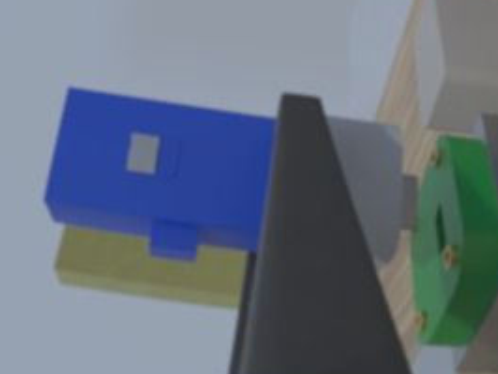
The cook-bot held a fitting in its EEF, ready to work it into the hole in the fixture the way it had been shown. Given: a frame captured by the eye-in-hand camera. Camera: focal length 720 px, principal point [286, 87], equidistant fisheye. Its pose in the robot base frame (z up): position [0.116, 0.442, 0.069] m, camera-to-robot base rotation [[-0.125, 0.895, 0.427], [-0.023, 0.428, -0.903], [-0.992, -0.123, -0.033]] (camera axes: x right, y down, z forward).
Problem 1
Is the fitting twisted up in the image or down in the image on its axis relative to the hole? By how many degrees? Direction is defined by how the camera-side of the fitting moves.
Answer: 25° down
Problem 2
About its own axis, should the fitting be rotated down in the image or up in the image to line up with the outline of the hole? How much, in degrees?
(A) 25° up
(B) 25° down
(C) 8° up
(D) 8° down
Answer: A
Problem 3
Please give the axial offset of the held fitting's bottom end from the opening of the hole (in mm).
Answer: 6.4
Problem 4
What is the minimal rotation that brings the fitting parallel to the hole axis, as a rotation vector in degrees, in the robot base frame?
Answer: [4, 3, 0]
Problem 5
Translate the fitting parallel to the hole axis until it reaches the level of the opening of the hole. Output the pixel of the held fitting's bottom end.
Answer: [449, 208]
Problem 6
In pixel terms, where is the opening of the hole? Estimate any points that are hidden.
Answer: [440, 229]
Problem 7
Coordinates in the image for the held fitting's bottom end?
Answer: [414, 205]
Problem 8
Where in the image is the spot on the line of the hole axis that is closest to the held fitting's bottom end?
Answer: [406, 226]
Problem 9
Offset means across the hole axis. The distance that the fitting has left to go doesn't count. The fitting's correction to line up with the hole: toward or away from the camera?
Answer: Away
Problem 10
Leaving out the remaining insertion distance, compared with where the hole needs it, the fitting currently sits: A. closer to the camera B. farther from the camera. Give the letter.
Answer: A
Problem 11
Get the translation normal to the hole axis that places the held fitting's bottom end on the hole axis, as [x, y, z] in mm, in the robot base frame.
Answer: [5.9, -1.7, 0.0]
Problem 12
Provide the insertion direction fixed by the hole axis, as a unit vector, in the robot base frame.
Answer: [0.00, 0.00, -1.00]
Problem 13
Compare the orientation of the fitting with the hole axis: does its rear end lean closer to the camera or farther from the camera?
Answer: Closer
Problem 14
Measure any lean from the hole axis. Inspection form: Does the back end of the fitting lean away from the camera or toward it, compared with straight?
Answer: The back end leans 5° toward the camera.
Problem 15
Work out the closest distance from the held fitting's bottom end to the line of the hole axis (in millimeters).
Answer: 6.1
